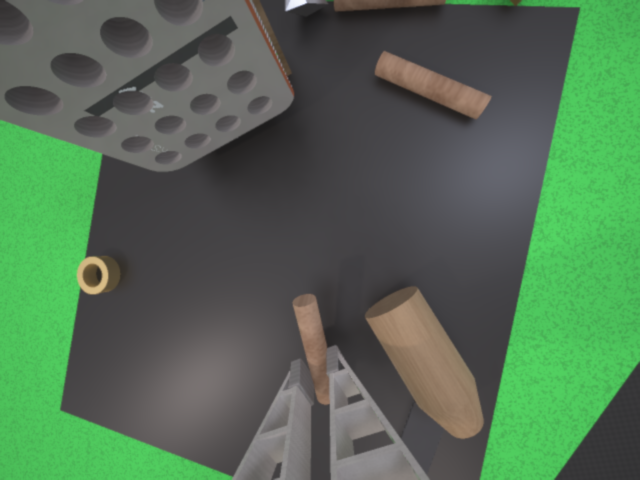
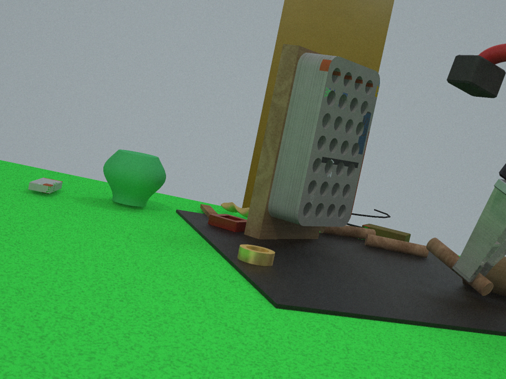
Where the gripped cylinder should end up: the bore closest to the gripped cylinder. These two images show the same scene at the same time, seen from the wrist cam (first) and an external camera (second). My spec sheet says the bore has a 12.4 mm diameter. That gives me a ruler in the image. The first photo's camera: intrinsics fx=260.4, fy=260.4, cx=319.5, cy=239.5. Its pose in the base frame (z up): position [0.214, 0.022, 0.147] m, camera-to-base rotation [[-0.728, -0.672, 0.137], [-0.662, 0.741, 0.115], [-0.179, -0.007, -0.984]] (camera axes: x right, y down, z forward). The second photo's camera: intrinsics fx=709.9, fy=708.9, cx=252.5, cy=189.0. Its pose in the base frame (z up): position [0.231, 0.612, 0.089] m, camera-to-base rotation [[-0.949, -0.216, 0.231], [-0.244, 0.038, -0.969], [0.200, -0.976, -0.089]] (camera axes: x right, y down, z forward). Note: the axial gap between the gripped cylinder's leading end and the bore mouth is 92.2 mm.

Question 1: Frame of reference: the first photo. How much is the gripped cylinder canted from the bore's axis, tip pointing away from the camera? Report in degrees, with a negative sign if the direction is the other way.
-23
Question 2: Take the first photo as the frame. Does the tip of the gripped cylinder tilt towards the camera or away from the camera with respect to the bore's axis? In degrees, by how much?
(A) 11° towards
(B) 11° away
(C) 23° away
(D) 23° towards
D
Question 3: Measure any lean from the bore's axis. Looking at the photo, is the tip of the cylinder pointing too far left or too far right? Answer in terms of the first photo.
It's pointing too far right.
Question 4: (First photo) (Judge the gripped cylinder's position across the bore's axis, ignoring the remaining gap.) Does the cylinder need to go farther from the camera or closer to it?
Closer to the camera, by 4 mm.
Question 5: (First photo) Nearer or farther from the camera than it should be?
farther
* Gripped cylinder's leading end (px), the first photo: (304, 300)
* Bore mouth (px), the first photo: (228, 123)
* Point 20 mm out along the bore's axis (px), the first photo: (243, 160)
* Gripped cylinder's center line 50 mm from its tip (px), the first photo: (324, 383)
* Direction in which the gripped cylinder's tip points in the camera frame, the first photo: [-0.19, -0.94, -0.28]
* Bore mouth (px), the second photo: (331, 211)
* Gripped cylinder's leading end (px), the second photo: (432, 243)
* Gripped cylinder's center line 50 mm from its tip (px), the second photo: (479, 282)
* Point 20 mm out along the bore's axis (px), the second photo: (351, 216)
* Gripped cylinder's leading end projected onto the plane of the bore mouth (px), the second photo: (329, 215)
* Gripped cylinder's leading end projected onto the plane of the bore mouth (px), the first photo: (230, 127)
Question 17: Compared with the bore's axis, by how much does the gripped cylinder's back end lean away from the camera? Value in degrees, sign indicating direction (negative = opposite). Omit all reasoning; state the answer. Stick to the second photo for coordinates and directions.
-13
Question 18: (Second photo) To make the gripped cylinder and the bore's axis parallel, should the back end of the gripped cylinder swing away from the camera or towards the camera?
Away
